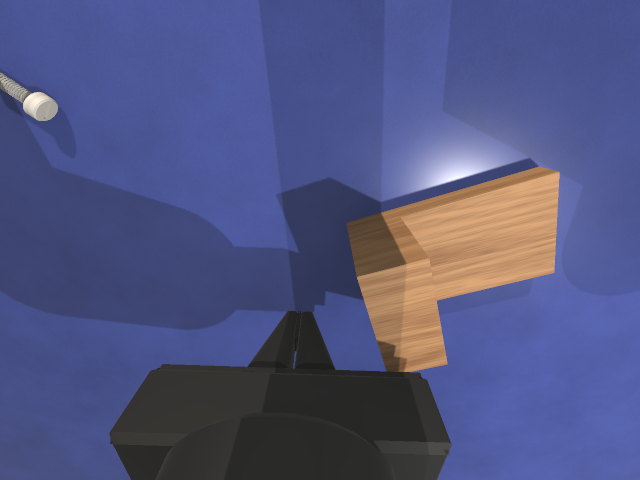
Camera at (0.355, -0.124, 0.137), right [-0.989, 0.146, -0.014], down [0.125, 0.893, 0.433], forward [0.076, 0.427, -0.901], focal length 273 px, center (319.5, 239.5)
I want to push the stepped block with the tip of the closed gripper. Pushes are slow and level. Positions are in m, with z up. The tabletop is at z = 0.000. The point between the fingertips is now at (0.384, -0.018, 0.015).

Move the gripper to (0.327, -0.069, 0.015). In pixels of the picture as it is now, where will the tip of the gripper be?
(398, 223)

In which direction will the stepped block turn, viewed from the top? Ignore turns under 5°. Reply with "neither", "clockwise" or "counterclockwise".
clockwise

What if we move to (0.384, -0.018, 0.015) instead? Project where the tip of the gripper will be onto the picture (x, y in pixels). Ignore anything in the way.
(299, 317)
